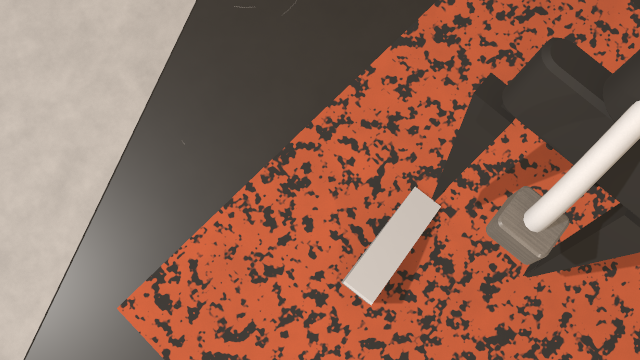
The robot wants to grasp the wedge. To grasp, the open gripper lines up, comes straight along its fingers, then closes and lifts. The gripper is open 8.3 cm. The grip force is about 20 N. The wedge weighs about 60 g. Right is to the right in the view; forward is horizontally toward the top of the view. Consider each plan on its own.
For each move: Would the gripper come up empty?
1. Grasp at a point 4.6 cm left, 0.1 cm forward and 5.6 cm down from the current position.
No
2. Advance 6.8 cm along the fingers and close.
Yes
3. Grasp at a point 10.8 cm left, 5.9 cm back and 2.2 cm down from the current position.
Yes
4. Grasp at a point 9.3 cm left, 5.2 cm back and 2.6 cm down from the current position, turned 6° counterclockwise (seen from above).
No
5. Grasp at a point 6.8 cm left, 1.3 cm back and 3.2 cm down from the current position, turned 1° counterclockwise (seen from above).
Yes
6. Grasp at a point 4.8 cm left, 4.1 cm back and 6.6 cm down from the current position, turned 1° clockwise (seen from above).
Yes
